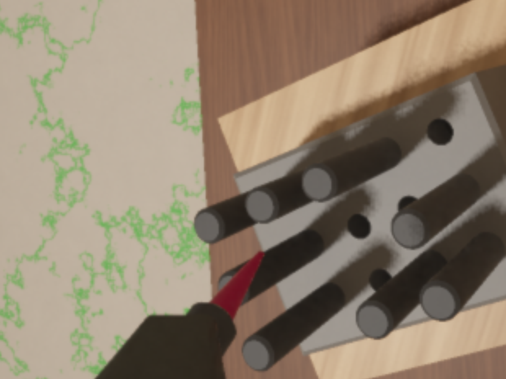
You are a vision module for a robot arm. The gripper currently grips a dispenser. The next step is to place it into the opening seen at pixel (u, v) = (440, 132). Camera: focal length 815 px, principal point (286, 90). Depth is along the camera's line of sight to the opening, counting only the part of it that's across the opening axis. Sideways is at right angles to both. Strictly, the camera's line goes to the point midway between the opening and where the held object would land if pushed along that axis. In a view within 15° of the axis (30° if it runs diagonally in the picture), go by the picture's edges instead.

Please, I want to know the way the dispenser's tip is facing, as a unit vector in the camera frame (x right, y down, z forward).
[0.42, -0.48, 0.77]

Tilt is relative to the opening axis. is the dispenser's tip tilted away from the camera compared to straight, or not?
no

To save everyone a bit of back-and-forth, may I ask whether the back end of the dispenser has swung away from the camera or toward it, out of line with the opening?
Away

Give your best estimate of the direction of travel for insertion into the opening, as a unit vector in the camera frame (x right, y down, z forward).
[0.46, -0.08, 0.89]

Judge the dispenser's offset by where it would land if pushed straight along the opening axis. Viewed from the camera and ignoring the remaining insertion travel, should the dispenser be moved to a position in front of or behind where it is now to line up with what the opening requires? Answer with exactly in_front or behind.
in_front

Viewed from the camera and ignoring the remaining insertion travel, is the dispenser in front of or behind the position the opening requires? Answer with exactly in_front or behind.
behind

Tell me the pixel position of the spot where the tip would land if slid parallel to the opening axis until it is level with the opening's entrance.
(404, 175)

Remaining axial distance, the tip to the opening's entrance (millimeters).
82.0 mm

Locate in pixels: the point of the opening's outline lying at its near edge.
(452, 126)

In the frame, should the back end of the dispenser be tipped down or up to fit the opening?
up

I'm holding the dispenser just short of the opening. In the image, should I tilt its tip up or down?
Down

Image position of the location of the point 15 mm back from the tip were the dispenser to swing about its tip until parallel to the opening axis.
(218, 276)

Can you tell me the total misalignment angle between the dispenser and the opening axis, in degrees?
24 degrees
